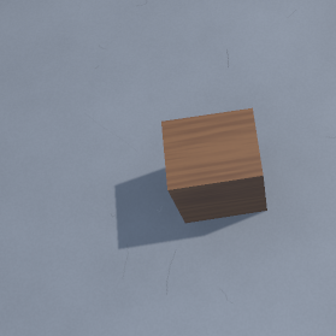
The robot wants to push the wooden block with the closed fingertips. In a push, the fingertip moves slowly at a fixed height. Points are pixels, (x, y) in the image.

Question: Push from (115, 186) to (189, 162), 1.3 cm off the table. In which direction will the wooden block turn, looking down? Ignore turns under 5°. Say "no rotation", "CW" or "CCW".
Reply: CW

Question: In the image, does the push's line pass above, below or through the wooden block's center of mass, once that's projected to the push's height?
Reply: Above it

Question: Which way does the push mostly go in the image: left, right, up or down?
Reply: right
